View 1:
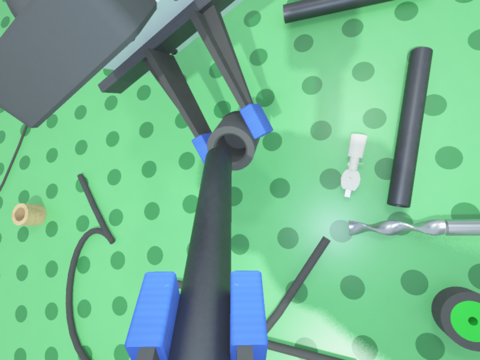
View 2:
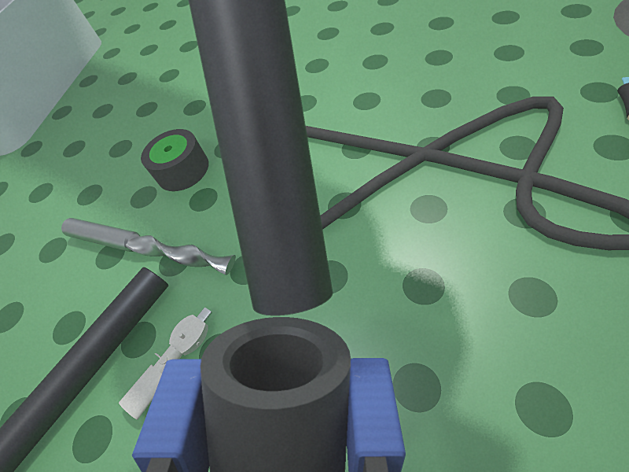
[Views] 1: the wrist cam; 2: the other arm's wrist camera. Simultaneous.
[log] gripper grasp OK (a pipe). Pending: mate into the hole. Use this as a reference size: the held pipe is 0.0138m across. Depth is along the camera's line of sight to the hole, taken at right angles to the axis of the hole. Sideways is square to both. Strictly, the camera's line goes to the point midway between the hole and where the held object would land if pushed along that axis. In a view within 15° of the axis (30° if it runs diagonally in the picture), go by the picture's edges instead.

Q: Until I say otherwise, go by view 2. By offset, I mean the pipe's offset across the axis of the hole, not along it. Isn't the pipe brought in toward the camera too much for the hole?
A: Yes
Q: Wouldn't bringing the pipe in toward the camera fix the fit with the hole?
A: No
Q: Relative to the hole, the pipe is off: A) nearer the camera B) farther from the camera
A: A
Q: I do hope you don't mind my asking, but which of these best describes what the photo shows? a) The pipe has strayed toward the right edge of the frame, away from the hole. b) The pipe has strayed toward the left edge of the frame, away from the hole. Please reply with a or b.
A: a
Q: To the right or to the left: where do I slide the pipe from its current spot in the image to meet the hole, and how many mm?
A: To the left, 2.9 mm
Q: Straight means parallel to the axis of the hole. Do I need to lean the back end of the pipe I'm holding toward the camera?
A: Yes.
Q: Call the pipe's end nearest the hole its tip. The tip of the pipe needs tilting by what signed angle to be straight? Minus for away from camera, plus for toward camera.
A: -7°
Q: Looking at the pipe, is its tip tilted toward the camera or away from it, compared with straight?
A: toward
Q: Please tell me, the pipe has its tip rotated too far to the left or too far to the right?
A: Too far to the right.
